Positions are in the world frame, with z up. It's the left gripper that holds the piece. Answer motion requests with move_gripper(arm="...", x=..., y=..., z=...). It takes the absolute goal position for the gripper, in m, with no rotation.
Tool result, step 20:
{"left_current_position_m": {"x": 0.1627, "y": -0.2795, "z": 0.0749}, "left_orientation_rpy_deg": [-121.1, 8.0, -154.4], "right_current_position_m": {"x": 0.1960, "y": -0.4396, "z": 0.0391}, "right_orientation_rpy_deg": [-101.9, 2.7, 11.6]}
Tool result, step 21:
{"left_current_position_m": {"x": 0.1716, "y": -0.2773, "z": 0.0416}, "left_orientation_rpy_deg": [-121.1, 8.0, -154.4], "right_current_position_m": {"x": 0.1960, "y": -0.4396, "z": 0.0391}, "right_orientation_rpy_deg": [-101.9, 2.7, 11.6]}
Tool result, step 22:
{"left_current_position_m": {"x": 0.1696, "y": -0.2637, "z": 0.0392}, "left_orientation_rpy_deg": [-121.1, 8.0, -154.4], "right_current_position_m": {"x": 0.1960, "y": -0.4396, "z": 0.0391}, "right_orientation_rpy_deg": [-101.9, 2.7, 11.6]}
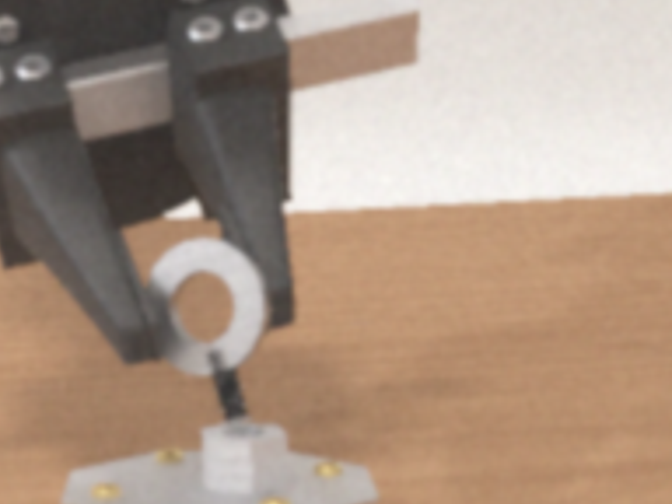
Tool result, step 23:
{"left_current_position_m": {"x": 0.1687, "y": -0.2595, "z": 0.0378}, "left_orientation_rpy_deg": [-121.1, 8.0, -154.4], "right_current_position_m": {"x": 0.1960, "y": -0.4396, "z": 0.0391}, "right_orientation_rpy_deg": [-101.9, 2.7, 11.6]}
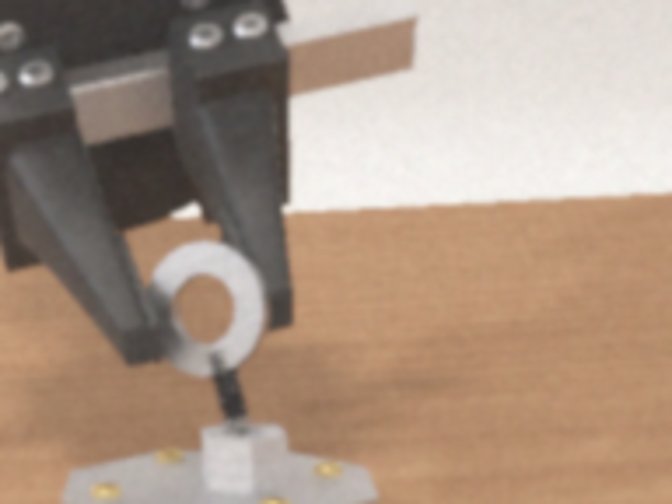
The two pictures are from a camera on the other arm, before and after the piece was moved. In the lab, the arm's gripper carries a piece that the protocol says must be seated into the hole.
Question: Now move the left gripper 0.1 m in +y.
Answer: move_gripper(arm="left", x=0.1687, y=-0.1595, z=0.0378)

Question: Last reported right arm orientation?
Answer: [-101.9, 2.7, 11.6]
